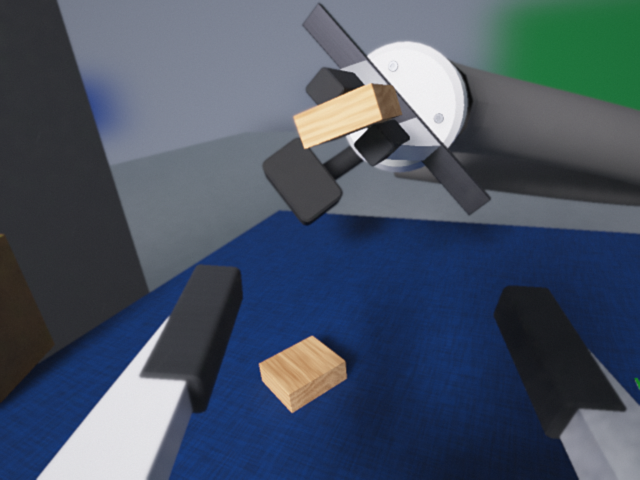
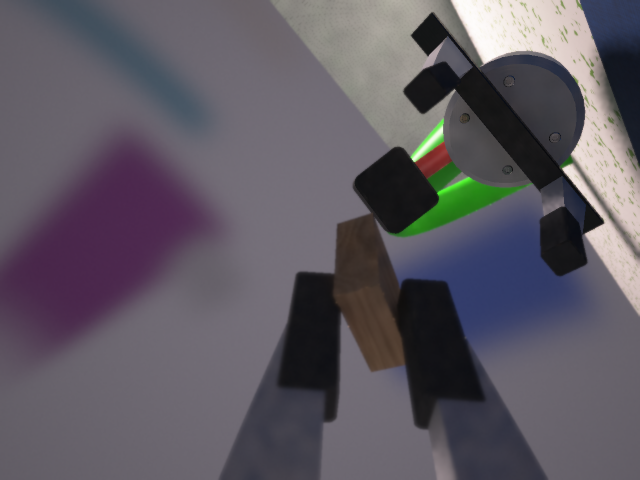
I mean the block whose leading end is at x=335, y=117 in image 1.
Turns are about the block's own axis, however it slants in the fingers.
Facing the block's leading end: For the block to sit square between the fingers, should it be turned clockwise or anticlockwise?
Anticlockwise
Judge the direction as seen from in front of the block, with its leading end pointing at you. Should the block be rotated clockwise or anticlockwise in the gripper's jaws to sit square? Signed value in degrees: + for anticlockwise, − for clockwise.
24
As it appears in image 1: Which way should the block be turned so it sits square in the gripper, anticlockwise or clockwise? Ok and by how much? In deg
24° anticlockwise
